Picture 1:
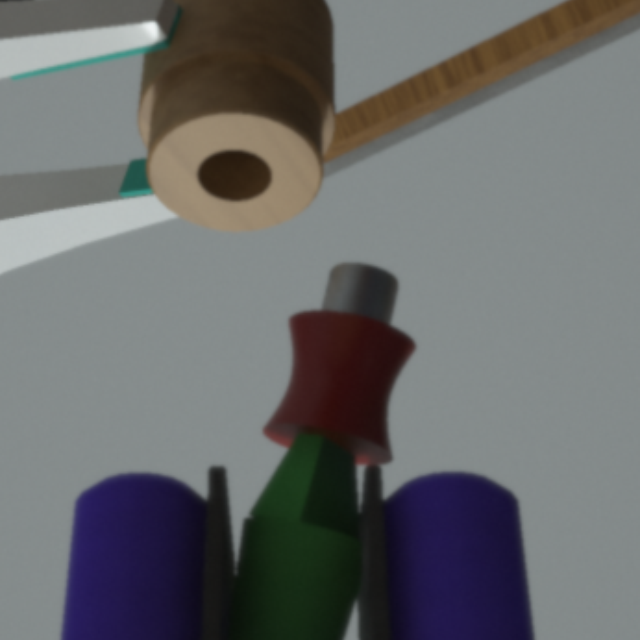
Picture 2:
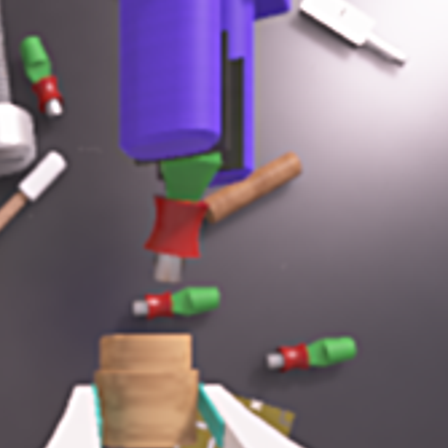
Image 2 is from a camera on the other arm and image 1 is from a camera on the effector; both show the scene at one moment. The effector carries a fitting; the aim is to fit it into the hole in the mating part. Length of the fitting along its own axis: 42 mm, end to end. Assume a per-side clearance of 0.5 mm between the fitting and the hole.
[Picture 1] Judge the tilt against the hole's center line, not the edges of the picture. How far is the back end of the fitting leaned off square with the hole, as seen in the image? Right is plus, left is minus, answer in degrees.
-13°
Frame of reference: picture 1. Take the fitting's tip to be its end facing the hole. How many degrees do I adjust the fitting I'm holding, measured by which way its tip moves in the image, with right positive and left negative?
-13°
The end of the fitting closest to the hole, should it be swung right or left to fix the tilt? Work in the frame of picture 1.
It should be swung left.
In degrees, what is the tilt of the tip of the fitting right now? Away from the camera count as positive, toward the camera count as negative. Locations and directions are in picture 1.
-17°
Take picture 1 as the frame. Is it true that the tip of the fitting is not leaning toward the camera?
No
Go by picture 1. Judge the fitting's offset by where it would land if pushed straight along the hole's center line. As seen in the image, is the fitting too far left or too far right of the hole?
Too far right
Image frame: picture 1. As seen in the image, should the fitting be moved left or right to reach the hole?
Left
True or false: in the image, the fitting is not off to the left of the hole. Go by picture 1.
True
